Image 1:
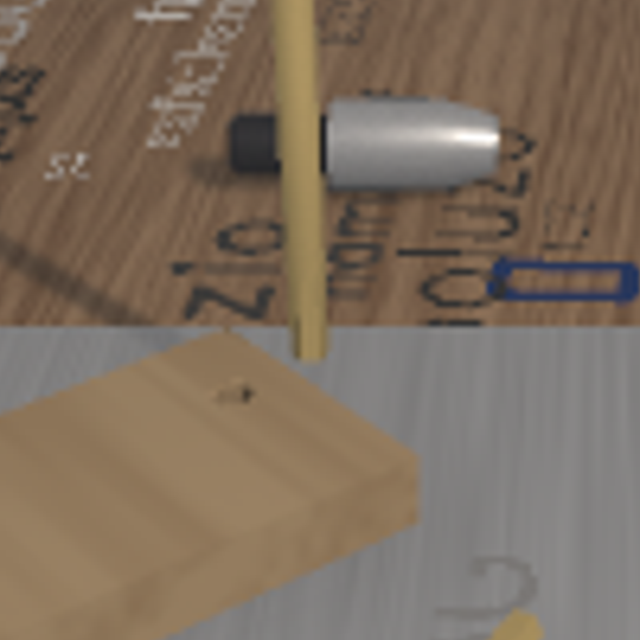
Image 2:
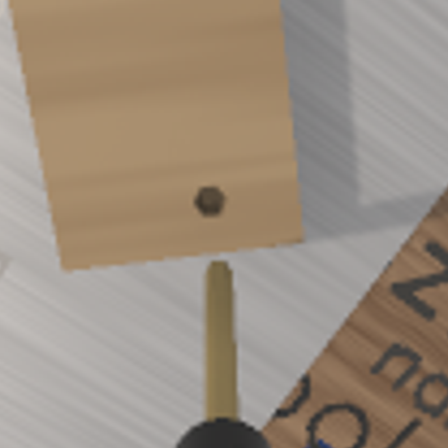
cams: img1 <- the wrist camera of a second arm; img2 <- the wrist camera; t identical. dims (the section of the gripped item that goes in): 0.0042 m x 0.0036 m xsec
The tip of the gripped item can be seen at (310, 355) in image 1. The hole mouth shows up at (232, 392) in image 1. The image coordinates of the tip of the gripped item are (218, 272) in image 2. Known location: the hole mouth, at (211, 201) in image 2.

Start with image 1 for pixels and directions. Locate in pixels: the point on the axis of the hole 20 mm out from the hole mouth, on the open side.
(217, 221)

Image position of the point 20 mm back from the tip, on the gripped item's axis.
(301, 183)

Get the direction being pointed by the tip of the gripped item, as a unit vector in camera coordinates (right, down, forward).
[0.05, 0.77, 0.64]

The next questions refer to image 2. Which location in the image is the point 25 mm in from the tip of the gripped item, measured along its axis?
(220, 348)

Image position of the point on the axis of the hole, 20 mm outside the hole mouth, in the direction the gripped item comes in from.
(210, 255)

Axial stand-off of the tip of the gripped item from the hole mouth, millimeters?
1 mm

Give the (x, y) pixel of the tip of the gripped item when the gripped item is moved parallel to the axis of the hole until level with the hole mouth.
(218, 269)

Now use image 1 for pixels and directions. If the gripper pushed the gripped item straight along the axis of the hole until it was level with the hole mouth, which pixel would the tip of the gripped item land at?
(310, 362)

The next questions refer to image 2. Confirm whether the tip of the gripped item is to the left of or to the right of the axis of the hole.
right

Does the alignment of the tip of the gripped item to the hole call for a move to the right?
no

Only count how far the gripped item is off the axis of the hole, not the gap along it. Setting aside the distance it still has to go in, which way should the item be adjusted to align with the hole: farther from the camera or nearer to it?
Nearer

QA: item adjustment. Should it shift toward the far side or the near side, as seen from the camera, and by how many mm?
Near side, 10 mm

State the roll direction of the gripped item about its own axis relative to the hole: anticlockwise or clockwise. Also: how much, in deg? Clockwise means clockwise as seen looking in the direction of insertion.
Hard to tell from this view: probably between 6° clockwise and 29° anticlockwise. I'd look again from closer, or from another side.

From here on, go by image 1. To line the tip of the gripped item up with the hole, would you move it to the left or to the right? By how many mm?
9 mm left
